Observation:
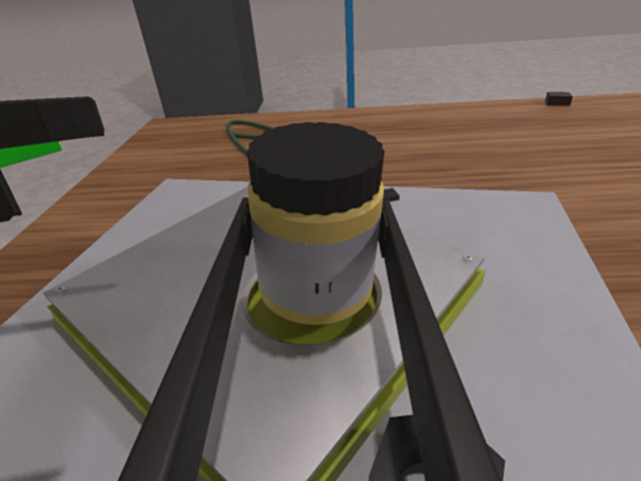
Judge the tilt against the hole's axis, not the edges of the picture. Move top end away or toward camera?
away

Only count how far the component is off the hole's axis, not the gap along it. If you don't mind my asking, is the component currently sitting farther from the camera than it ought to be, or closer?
farther

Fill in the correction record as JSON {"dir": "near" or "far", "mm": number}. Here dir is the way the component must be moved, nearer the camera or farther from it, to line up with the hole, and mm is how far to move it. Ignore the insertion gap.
{"dir": "near", "mm": 2}

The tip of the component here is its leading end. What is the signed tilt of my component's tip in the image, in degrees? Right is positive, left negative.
-4.0°

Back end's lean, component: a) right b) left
a

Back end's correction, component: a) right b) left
b

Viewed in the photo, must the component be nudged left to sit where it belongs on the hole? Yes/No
Yes

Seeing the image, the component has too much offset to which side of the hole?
The right
